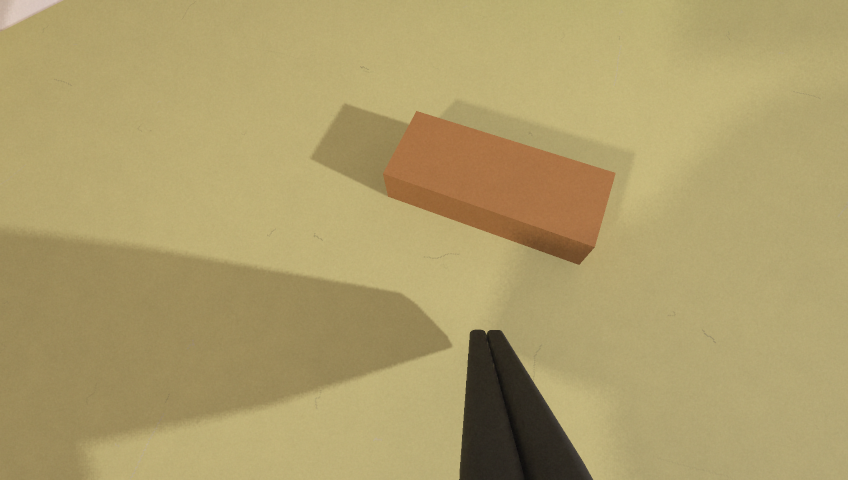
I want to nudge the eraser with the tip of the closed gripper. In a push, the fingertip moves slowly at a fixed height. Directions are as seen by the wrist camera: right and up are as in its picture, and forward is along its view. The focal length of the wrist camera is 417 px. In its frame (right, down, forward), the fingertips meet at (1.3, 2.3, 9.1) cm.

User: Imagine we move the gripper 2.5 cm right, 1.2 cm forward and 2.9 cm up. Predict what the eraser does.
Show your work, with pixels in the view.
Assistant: The push goes from (485, 345) to (577, 214).
In the view, it goes mostly up.
The center of mass is at (495, 185). Projected to the push's height, it's at (496, 181).
The push's line passes right of the center of mass.
Pushing up, right of the center of mass, turns it counterclockwise.
Answer: It slides, and turns counterclockwise by about 20° (seen from above).
